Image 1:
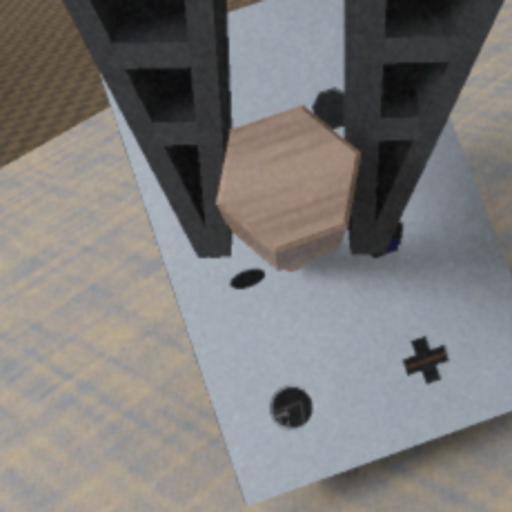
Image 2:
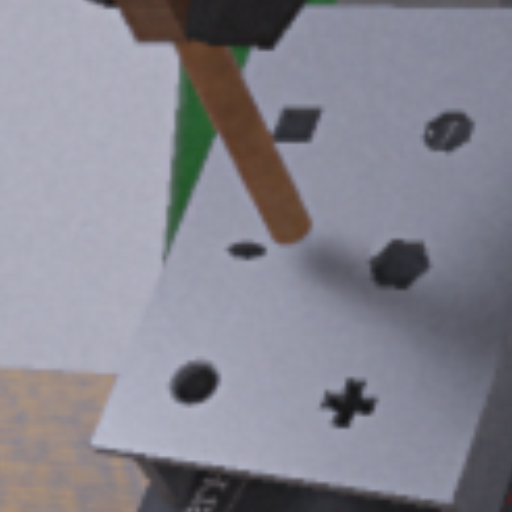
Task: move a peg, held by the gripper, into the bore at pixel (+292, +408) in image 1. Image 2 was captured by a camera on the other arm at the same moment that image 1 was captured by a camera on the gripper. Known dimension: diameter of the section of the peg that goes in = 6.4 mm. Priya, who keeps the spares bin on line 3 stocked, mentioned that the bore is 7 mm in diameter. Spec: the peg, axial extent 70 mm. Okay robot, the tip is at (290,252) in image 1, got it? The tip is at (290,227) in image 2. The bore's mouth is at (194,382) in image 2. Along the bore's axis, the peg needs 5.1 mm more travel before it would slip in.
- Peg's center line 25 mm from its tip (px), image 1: (290,234)
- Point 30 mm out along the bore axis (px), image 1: (292,419)
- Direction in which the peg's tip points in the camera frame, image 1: [0.01, 0.13, 0.99]
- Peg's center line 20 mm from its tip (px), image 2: (249,143)
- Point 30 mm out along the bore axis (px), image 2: (122,267)
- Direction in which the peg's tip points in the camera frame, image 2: [0.45, 0.45, 0.77]
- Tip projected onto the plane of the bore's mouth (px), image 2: (300,247)
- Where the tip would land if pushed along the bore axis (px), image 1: (290,255)
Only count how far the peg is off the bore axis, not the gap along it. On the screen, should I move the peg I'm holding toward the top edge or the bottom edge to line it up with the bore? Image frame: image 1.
bottom
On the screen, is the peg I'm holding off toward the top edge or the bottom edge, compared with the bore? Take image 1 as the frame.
top
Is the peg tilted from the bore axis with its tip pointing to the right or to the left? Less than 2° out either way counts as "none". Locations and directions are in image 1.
none
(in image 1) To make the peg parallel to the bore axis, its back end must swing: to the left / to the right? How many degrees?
0°
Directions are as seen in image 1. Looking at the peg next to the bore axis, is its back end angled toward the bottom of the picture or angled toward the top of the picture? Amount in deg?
0°
